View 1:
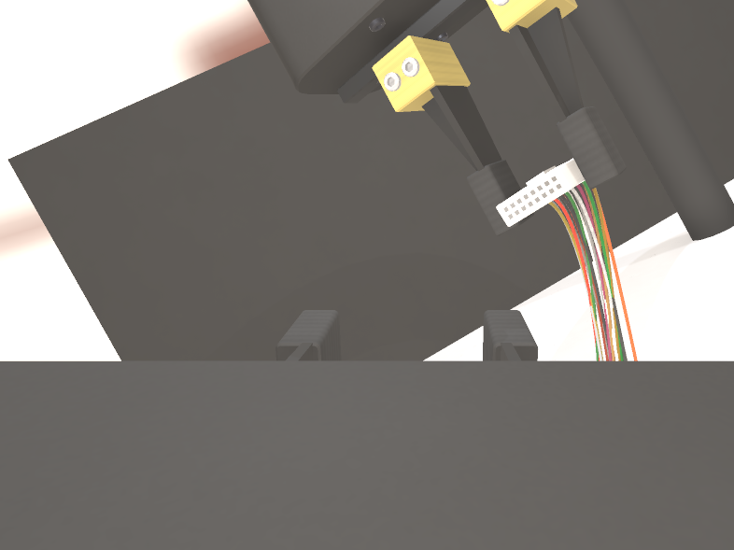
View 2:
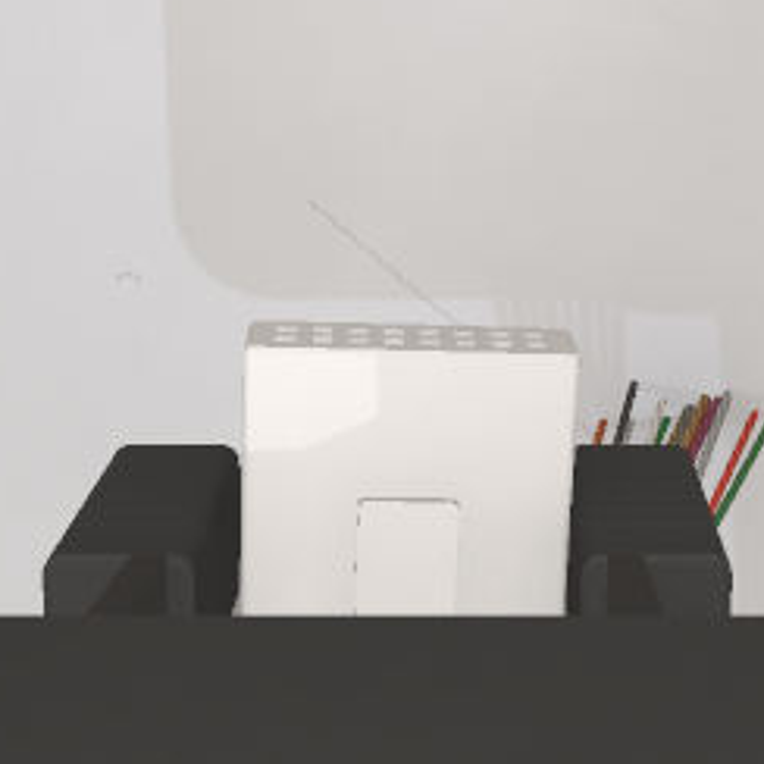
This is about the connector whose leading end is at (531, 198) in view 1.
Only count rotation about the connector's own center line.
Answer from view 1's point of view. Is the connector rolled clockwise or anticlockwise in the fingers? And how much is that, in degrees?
4 degrees anticlockwise

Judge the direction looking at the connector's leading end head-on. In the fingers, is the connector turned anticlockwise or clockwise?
Anticlockwise

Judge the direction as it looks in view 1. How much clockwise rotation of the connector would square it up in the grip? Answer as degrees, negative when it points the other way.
+4
